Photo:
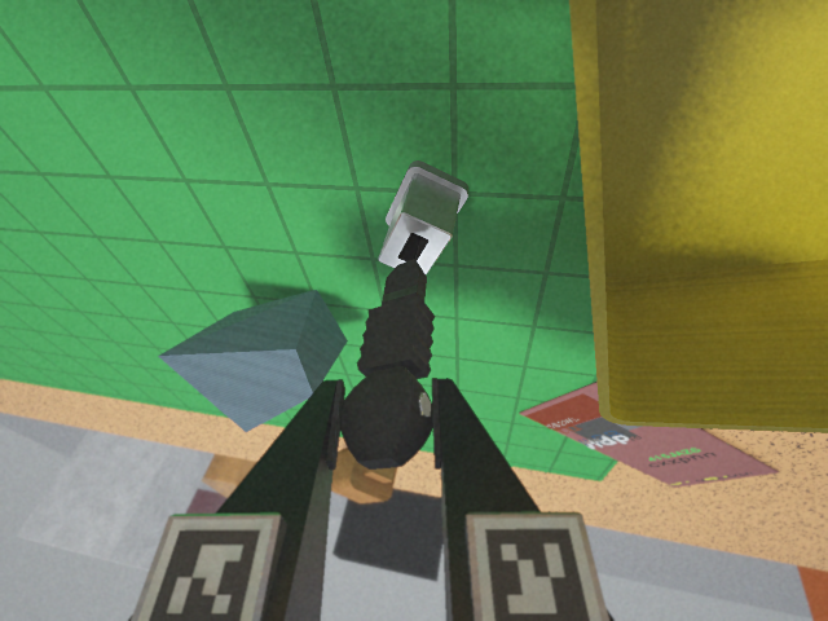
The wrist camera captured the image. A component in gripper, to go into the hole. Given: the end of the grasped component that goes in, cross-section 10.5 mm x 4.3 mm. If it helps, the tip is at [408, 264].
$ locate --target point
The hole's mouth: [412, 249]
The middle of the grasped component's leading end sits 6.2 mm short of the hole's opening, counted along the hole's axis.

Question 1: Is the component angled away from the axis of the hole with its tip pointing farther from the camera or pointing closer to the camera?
Farther
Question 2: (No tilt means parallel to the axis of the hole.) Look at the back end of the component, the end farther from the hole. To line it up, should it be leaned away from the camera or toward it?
Away
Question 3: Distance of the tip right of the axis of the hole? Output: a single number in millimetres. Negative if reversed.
0.0
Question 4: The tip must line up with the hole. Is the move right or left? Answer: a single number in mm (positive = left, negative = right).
0.0
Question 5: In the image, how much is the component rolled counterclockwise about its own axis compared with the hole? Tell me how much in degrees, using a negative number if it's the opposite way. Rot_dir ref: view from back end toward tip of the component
-39
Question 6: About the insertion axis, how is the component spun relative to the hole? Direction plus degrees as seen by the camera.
CW 39°
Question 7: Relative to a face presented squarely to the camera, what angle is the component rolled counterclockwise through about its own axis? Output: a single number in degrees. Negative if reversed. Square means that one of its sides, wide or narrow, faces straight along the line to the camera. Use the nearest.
35
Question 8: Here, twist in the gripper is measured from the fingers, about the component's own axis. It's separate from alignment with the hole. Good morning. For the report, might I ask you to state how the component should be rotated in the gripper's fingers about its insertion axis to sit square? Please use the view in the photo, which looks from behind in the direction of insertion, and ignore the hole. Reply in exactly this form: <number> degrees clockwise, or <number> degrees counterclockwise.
27 degrees clockwise
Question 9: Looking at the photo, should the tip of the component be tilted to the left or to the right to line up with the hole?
To the right.
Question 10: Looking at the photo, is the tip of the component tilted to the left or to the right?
To the left.
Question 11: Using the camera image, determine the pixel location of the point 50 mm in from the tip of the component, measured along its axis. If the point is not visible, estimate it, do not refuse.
[383, 437]
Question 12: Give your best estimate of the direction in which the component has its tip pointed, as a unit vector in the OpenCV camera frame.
[0.10, -0.78, 0.62]
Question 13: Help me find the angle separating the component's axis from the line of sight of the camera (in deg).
45 degrees
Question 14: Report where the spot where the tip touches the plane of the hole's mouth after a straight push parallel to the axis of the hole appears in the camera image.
[412, 249]
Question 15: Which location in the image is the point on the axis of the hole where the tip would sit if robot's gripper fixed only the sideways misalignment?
[408, 264]
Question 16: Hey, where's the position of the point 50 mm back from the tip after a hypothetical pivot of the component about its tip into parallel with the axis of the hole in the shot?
[359, 435]
